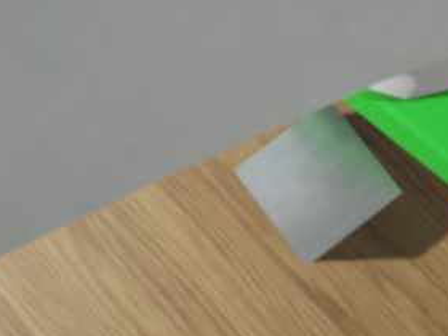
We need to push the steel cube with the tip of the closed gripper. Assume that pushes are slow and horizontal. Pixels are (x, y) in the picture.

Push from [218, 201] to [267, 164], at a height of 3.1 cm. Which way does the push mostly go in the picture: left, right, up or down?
right

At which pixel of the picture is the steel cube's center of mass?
[315, 185]

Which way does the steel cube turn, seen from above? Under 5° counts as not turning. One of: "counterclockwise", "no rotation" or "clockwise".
clockwise
